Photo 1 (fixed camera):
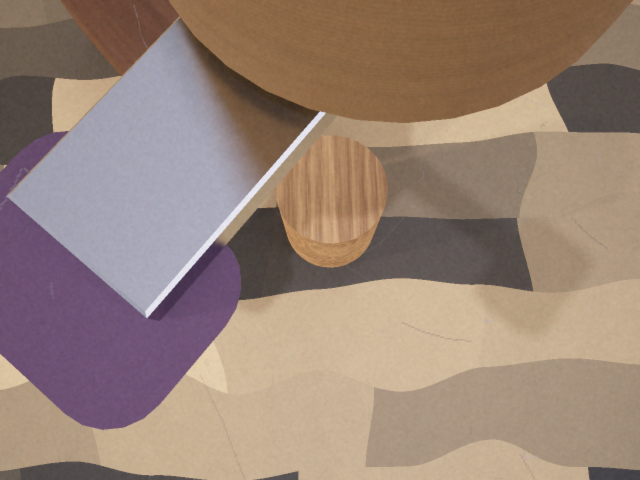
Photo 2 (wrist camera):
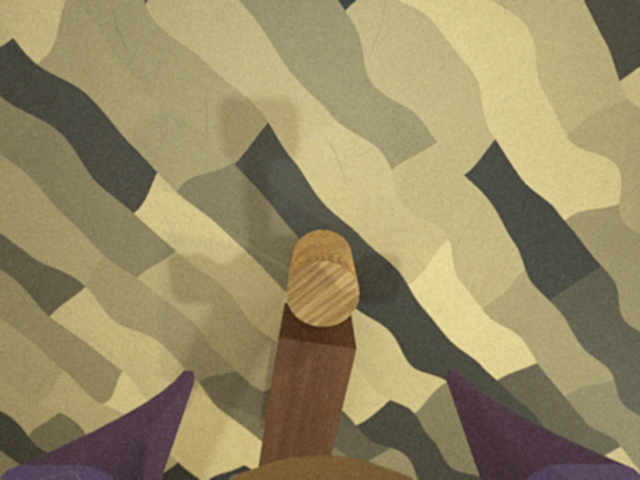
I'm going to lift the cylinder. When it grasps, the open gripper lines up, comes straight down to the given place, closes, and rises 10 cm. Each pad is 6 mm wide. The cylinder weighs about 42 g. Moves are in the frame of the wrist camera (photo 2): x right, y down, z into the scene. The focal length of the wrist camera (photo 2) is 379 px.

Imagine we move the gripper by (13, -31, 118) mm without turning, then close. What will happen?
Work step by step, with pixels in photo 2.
Open fingertips: (271, 267) and (407, 267)
Their height above the table: 8 mm
Way in: clear.
The fingers overlap it by 47 mm from their tips.
Width at the pads: 40 mm
Once gripped, the pads press on it head-on.
Weight: about 42 g
Center of mass: (322, 274), 4 mm horizontally from the middle of where it's gripped
The pads can hold that.
Answer: It's held firmly, and lifts cleanly.

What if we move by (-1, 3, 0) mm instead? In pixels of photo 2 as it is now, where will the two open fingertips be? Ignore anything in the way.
(192, 383) and (444, 383)

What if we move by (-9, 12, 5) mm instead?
(175, 403) and (418, 402)
